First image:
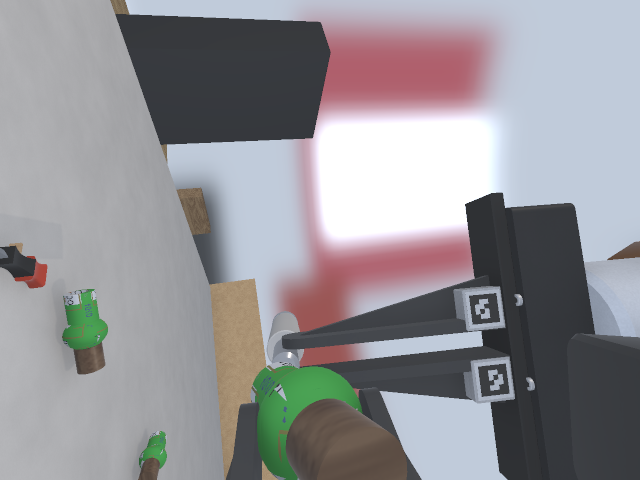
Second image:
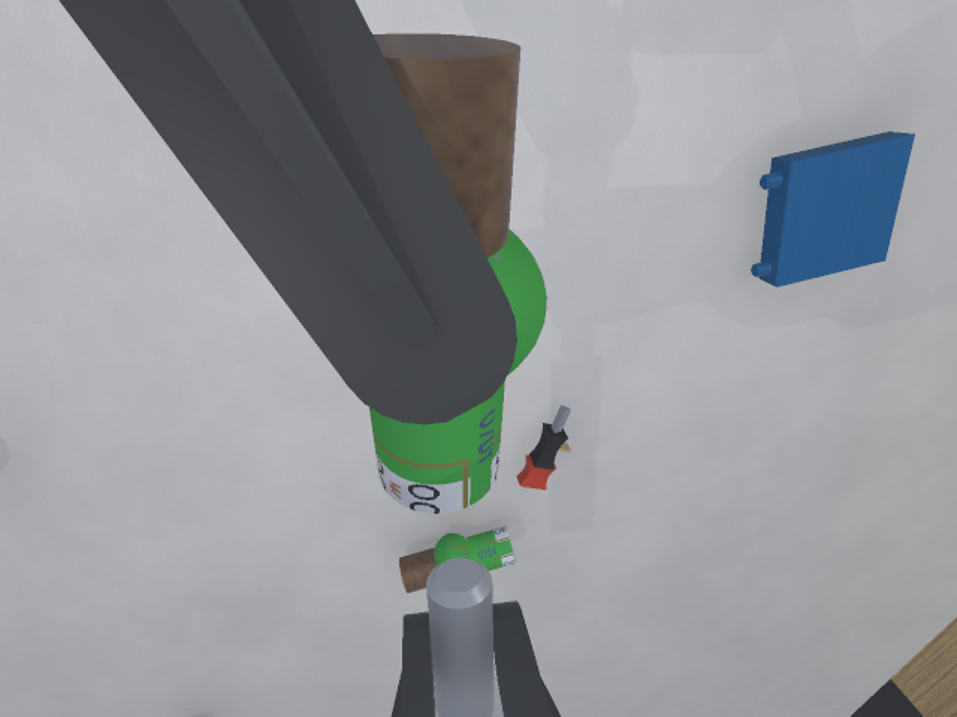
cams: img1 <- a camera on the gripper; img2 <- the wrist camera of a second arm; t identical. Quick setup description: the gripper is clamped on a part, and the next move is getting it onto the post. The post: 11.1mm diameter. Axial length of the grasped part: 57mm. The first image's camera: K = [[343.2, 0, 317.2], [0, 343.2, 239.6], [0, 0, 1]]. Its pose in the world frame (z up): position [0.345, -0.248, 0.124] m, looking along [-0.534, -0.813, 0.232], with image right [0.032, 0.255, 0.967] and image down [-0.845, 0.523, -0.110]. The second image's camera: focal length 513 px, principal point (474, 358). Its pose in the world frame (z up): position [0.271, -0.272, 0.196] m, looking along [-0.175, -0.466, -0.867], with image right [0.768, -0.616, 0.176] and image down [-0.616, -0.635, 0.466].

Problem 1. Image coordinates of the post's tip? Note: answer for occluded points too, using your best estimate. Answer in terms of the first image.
(285, 367)

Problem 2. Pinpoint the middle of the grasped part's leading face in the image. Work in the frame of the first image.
(278, 391)

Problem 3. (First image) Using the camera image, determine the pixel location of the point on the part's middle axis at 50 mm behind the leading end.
(347, 461)

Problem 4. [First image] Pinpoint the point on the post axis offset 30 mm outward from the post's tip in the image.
(286, 393)

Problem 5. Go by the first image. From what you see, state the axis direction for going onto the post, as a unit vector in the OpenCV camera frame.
[-0.10, 0.10, 0.99]

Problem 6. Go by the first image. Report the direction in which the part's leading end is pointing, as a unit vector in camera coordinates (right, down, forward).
[-0.37, 0.13, 0.92]

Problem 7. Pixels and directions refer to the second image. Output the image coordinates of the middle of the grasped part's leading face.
(438, 464)

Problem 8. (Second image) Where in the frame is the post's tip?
(458, 574)

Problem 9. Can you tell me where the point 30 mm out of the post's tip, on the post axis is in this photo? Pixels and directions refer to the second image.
(451, 414)

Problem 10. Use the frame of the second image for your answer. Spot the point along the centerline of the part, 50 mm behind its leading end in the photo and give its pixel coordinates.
(427, 122)

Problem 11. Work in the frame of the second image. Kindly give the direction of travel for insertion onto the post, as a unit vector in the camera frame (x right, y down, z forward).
[0.03, 0.93, 0.36]

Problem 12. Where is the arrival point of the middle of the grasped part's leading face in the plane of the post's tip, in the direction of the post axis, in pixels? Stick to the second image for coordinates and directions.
(445, 564)

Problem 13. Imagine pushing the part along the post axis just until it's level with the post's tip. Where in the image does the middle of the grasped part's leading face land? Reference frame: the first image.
(279, 373)

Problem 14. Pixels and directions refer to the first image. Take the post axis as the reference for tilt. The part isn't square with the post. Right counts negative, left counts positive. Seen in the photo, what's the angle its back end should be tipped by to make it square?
16°

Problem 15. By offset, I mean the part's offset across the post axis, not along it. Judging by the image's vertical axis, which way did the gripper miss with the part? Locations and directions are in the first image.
Down

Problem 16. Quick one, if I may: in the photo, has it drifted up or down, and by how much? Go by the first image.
Down, 2 mm

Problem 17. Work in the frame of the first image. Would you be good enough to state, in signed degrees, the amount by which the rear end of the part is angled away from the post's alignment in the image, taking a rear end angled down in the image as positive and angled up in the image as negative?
-2°

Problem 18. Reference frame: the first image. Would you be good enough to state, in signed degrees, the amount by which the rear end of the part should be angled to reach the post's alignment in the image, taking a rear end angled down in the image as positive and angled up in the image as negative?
+2°

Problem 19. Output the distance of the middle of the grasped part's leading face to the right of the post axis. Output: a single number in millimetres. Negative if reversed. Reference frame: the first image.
-2

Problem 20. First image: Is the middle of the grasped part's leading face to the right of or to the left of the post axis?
Left

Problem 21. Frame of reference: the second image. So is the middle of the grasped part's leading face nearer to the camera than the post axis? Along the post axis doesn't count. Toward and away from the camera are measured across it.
No

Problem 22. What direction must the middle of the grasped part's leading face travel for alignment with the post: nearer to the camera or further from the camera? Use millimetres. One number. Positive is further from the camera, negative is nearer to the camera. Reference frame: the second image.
-2
